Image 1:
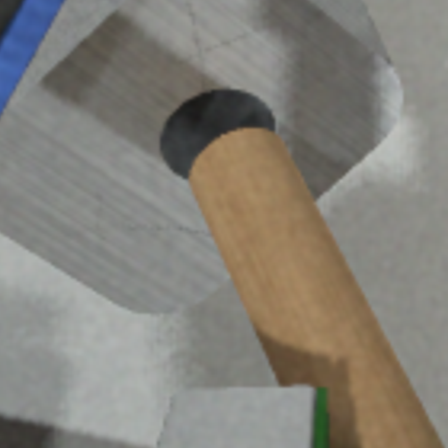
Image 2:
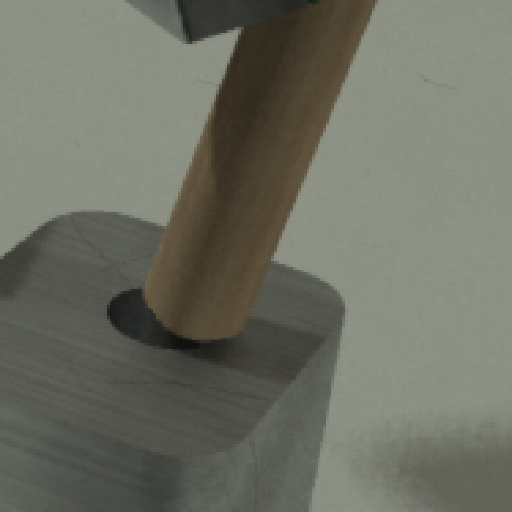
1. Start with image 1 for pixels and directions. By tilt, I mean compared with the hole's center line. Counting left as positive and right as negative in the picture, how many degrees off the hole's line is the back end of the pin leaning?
-8°
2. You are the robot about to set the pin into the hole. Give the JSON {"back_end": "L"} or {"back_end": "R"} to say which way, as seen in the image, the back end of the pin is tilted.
{"back_end": "R"}
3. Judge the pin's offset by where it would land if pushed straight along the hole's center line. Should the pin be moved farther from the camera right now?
No
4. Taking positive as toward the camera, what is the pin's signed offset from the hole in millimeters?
-2 mm
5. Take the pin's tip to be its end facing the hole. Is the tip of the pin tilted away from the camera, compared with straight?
No
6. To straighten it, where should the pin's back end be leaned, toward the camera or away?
It should be leaned toward the camera.
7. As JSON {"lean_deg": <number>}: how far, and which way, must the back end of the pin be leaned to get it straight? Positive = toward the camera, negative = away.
{"lean_deg": 8}
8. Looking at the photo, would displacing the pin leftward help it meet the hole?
Yes
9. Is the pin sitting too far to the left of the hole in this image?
No
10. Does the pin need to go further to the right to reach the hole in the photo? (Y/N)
N
